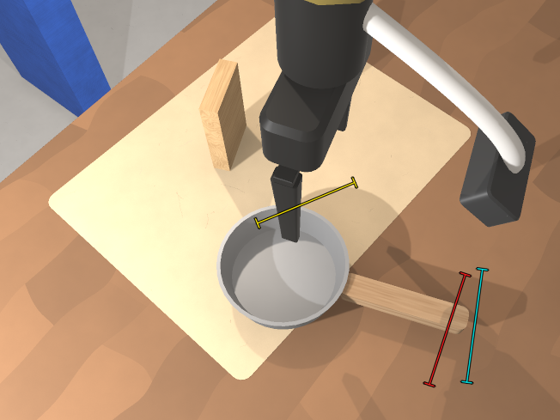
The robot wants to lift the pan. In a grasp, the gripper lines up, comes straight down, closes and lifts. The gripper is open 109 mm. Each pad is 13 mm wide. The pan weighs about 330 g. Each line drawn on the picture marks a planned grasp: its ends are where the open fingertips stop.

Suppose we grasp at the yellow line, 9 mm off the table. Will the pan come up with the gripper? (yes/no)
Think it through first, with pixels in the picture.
Open fingertips: (257, 223) and (354, 182)
Way in: a finger hits the pan at (250, 212).
Answer: no
